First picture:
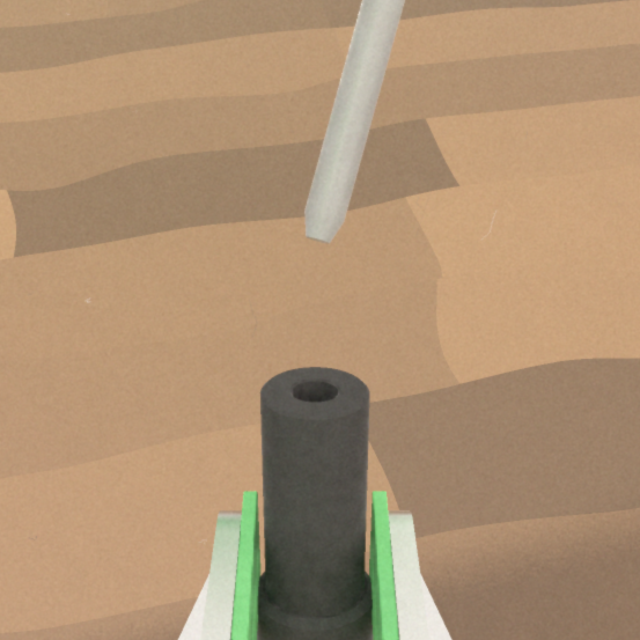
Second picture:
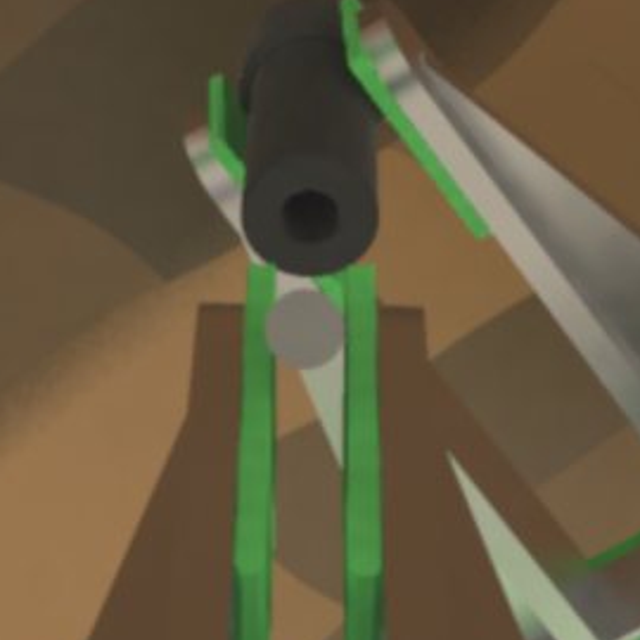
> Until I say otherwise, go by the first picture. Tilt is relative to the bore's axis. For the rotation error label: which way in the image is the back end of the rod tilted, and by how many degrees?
Right, 15°
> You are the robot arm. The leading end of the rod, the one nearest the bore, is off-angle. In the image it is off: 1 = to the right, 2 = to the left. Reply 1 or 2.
2
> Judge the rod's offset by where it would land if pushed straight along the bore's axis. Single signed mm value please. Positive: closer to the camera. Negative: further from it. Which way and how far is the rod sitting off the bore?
1
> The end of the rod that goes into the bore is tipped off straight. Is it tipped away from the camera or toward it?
toward
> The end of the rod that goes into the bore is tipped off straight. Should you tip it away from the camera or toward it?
away
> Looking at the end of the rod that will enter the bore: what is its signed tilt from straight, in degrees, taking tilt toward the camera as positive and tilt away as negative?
26°
